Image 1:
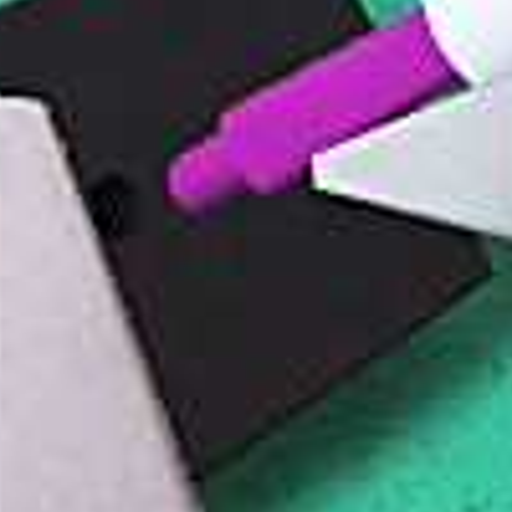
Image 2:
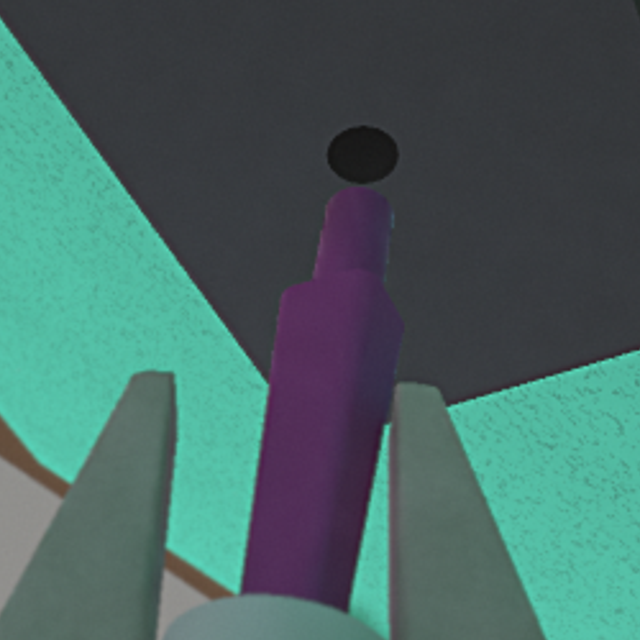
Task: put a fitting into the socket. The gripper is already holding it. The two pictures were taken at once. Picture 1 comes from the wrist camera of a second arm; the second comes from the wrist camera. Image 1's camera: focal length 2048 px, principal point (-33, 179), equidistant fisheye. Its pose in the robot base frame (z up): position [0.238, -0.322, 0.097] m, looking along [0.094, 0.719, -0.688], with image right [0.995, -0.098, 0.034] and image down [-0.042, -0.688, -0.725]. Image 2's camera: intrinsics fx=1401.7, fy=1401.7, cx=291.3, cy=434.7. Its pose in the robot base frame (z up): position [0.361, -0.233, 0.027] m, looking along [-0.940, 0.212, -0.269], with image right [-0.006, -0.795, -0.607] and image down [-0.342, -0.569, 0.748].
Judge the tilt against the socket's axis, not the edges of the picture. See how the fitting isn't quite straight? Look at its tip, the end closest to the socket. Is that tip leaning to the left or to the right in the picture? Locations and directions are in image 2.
Right
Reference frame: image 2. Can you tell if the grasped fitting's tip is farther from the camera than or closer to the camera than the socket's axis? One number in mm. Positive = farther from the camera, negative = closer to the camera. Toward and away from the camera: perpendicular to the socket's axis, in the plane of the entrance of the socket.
-1.9
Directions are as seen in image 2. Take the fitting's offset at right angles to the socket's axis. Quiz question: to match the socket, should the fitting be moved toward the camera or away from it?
Away from it
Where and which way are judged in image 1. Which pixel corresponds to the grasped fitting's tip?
(194, 183)
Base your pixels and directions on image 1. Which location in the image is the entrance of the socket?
(116, 207)
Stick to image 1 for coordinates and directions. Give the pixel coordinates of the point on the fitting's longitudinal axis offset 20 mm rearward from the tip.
(337, 102)
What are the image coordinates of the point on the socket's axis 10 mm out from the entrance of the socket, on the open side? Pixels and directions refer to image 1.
(179, 184)
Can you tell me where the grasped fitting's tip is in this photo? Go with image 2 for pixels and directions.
(360, 212)
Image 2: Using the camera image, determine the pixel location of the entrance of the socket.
(362, 155)
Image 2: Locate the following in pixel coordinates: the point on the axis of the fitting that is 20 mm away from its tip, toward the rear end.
(325, 414)
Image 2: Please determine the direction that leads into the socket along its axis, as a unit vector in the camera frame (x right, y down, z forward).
[0.03, -0.75, 0.66]
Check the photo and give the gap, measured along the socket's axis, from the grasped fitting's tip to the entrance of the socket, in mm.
9.2
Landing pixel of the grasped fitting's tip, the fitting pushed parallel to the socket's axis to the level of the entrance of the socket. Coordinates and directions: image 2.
(360, 135)
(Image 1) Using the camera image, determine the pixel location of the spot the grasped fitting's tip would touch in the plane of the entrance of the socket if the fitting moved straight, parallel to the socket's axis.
(136, 204)
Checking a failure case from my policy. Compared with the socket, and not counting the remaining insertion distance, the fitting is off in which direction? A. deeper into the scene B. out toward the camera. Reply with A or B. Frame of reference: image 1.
A
